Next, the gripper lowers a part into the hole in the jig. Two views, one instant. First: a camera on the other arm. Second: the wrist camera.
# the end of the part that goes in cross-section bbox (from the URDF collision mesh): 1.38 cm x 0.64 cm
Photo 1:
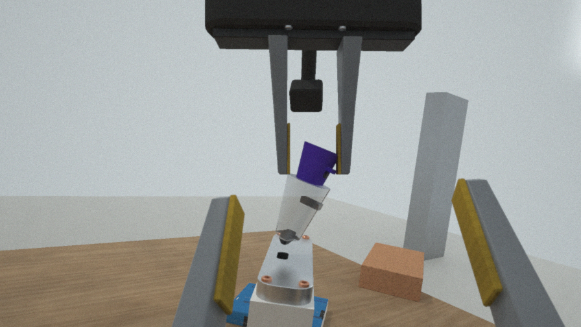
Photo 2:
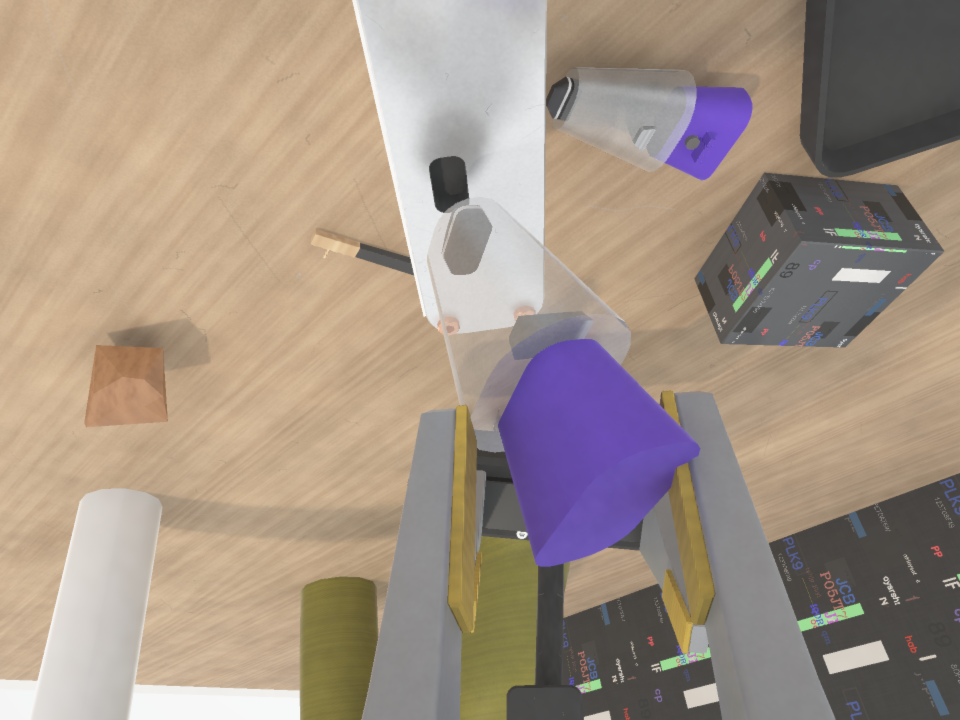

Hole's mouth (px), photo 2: (449, 185)
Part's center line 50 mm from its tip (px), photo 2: (558, 410)
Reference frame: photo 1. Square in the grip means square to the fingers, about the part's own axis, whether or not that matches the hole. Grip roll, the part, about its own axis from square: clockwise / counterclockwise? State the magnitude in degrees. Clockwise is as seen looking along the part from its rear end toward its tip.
Clockwise, 26°
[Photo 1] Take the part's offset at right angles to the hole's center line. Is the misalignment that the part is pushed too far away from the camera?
No
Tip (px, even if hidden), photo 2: (455, 221)
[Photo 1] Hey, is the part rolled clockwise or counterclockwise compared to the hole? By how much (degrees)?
Clockwise, 22°
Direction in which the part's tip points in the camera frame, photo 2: [-0.37, -0.75, 0.56]
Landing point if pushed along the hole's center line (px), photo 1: (282, 256)
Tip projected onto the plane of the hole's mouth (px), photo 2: (451, 192)
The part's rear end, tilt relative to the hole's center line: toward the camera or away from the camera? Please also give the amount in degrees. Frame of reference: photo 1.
0°
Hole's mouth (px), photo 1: (282, 255)
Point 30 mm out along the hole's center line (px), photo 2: (464, 291)
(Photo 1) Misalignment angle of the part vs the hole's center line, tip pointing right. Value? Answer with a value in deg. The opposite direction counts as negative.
-15
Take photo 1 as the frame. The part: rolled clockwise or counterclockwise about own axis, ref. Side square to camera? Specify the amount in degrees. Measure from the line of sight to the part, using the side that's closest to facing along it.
Clockwise, 20°
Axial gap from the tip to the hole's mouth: 9.1 mm
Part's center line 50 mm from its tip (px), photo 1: (312, 175)
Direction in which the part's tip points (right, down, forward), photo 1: [-0.37, 0.93, 0.07]
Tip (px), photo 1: (284, 243)
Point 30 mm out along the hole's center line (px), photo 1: (288, 212)
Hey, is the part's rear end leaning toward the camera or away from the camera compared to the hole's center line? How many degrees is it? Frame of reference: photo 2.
0°
